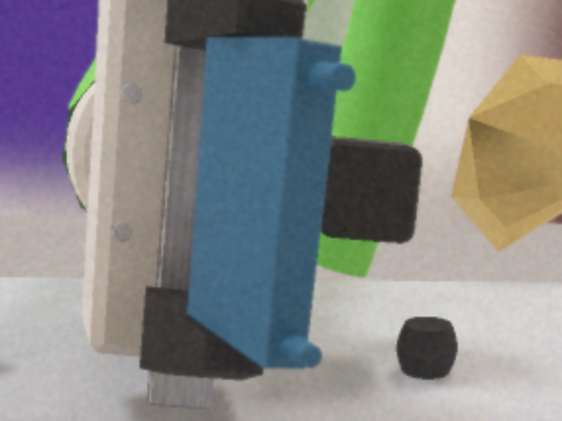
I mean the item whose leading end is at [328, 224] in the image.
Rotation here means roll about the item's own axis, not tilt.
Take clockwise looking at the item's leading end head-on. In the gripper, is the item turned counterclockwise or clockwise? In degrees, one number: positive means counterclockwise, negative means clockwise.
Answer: +2

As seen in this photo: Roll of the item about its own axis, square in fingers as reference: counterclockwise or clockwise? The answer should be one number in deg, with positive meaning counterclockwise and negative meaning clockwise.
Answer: +2
